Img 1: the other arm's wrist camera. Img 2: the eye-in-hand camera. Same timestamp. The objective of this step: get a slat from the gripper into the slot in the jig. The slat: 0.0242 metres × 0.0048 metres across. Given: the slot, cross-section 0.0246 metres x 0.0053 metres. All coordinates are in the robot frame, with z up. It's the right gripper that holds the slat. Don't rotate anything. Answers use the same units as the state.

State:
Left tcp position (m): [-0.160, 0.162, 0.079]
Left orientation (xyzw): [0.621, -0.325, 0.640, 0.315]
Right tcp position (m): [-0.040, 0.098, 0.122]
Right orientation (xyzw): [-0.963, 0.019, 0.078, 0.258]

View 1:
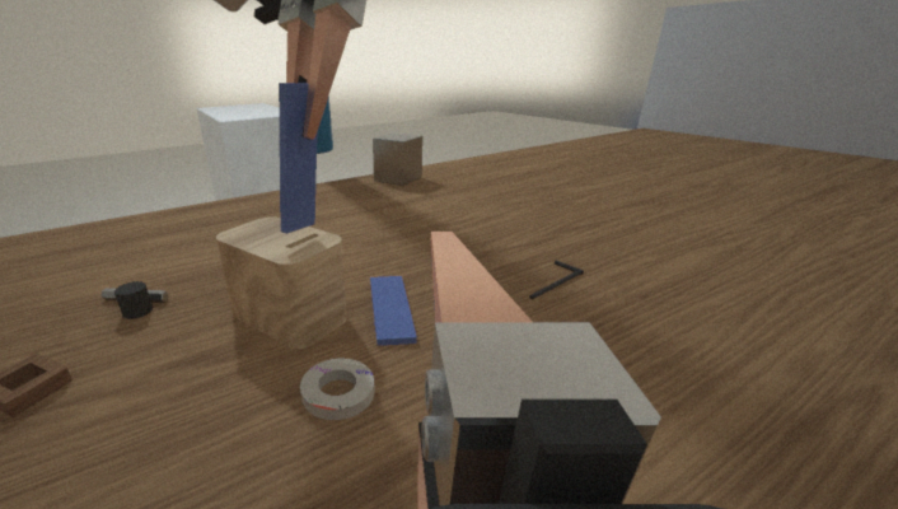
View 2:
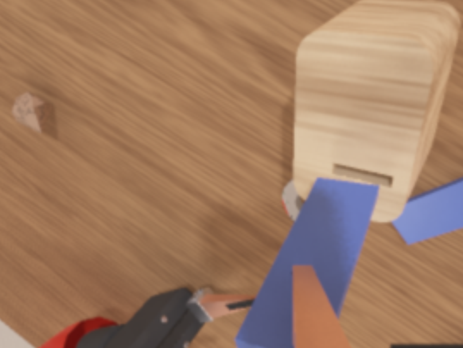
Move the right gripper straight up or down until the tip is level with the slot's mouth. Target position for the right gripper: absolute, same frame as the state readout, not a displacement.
[-0.040, 0.098, 0.113]
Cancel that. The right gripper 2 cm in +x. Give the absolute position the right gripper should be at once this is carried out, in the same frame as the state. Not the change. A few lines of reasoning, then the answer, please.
Now at [-0.040, 0.098, 0.122]
Move by [0.020, 0.000, 0.000]
x: -0.040 + 0.020 = -0.020
y: 0.098 + 0.000 = 0.098
z: 0.122 + 0.000 = 0.122
So: [-0.020, 0.098, 0.122]
